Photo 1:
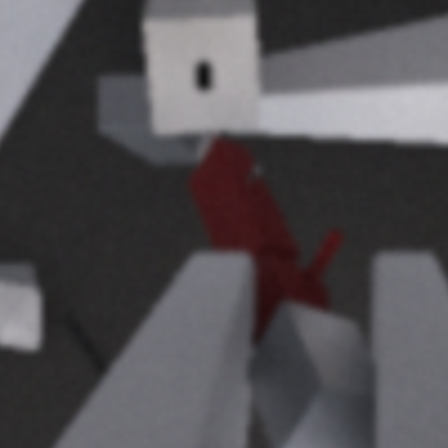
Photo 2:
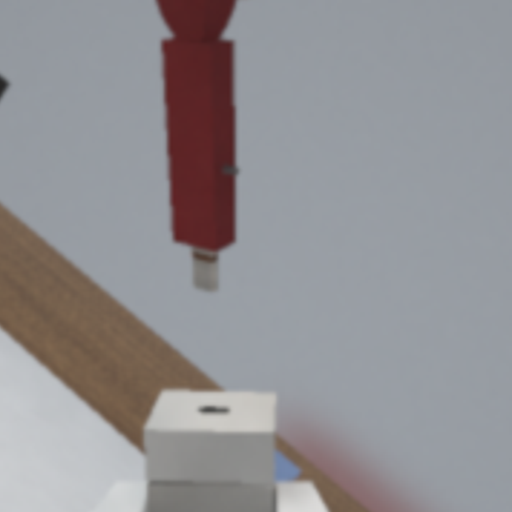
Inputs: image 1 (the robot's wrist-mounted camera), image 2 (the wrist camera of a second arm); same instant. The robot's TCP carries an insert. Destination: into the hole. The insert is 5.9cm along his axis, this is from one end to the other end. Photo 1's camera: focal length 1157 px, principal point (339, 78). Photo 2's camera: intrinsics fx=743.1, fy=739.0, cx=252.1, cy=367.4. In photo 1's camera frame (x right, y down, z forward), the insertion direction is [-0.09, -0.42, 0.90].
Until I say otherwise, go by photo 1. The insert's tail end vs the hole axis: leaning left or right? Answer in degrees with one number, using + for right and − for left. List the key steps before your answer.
Tip at (206, 141)
50 mm back along its center line: (310, 369)
If it were straight, that would be at (201, 387)
The difference has a component of 108.8 px right
At about 10.43 px/mm, that's 108.8 / 10.43 = 10.4 mm
Its tail end leans asin(10.4 / 50) = 12° that way, so its tip points left
So: +12
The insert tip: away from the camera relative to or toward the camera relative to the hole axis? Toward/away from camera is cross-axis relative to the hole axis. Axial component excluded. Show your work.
Photo 1: tip at (206, 141), hole at (203, 76)
Photo 2: tip at (205, 288), hole at (214, 410)
Let g be the gap along the axis, d the offset away from photo 1's camera, and s the offset to the right in photo 1
s ≈ 0.6 mm
In photo 1 it looks 8.8 mm out along the axis: 0.42 g + 0.91 d = 8.8
In photo 2 it looks 17.6 mm out along the axis: 0.93 g + 0.07 d - 0.36 s = 17.6
Solving: g = 19.1 mm, d = 0.9 mm
So: away
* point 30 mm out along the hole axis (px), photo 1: (200, 176)
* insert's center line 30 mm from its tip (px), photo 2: (198, 66)
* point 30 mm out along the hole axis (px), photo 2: (211, 211)
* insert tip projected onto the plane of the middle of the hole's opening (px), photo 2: (207, 411)
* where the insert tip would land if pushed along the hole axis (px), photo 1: (207, 81)
